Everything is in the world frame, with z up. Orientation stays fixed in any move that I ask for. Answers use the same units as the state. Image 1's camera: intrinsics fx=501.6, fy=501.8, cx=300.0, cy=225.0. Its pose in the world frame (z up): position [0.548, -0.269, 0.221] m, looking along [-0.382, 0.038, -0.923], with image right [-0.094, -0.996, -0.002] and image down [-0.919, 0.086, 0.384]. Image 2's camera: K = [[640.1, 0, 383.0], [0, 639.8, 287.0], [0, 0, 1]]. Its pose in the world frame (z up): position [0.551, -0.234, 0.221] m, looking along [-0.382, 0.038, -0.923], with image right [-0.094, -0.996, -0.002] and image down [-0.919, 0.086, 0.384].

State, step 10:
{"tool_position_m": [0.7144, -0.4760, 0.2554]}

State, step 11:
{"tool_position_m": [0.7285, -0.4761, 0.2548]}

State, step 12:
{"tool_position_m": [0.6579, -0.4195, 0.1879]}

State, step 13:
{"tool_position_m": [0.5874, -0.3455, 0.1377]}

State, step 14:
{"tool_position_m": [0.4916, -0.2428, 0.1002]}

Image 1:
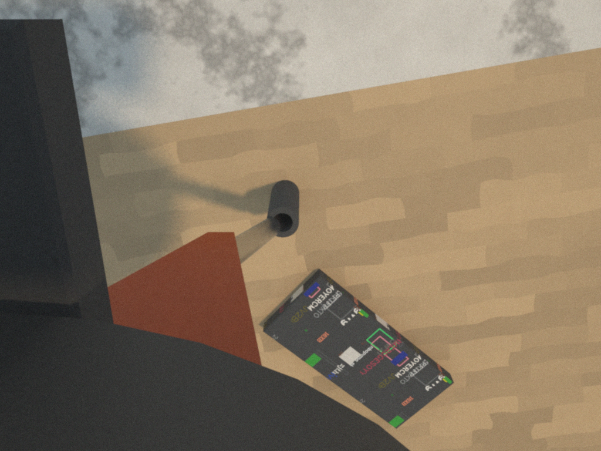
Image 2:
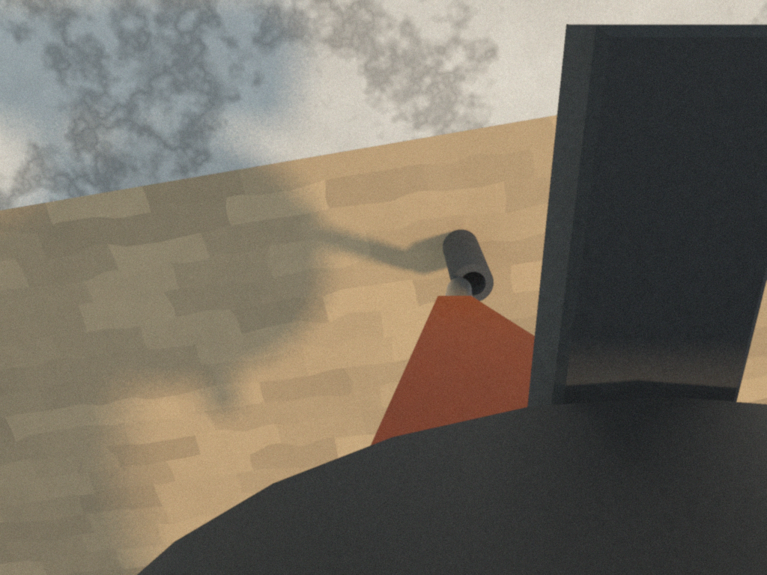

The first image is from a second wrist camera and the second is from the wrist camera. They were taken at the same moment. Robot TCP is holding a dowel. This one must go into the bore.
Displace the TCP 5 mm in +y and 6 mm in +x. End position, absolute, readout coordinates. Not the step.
[0.4976, -0.2378, 0.1002]
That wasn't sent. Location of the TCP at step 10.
[0.7144, -0.4760, 0.2554]
